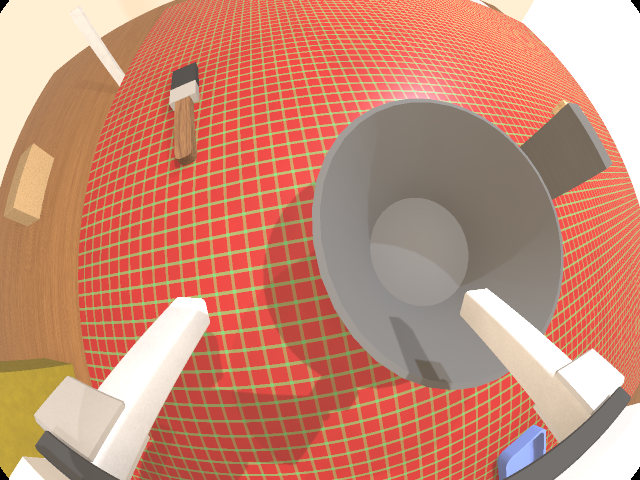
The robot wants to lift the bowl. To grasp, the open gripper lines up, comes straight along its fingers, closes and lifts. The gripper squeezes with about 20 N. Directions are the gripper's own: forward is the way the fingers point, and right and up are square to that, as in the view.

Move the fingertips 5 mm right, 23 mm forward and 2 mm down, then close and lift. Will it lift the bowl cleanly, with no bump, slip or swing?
No.

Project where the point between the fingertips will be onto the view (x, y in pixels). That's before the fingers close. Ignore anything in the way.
(346, 289)

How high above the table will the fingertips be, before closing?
61 mm

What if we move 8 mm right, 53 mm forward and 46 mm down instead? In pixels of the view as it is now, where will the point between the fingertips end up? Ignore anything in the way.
(342, 328)

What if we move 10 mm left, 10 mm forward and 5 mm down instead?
(314, 311)
